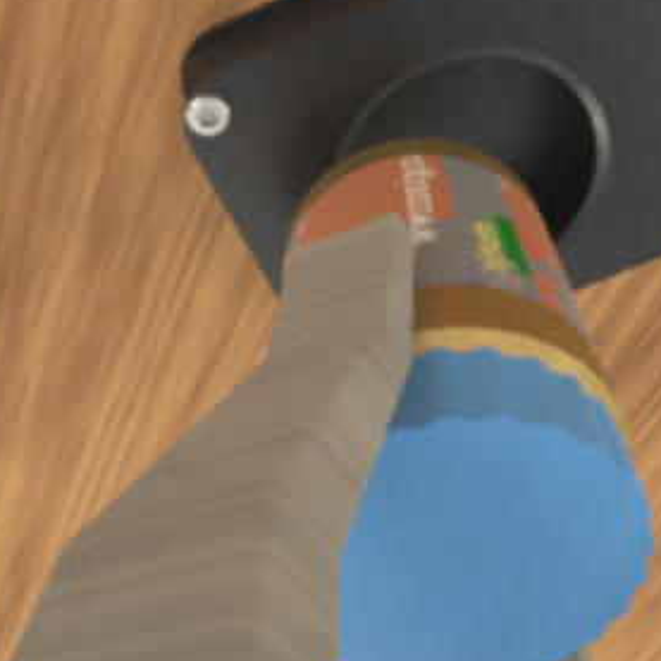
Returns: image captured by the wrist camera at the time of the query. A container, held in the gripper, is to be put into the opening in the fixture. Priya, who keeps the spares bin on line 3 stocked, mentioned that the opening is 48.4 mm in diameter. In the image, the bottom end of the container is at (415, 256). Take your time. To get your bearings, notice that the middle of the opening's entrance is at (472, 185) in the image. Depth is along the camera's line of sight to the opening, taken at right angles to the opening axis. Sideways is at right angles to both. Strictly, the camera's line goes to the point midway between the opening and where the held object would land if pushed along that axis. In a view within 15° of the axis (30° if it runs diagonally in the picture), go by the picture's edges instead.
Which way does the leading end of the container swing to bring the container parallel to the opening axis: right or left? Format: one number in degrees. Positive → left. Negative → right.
5
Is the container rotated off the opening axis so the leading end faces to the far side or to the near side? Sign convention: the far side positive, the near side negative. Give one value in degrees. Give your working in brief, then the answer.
Leading end at (415, 256)
50 mm back along its center line: (444, 444)
If it were straight, that would be at (496, 477)
The difference has a component of 44.2 px to the near side
At about 4.91 px/mm, that's 44.2 / 4.91 = 9.0 mm
Its tail end leans asin(9.0 / 50) = 10° that way, so its leading end points to the far side
Final answer: 10
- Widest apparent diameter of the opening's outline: 269 px
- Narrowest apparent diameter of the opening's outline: 218 px
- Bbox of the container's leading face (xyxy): [298, 145, 530, 353]
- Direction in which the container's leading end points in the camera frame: [-0.07, -0.56, 0.83]
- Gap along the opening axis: 14.1 mm
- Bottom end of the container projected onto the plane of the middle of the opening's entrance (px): (399, 211)
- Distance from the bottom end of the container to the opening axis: 14.1 mm
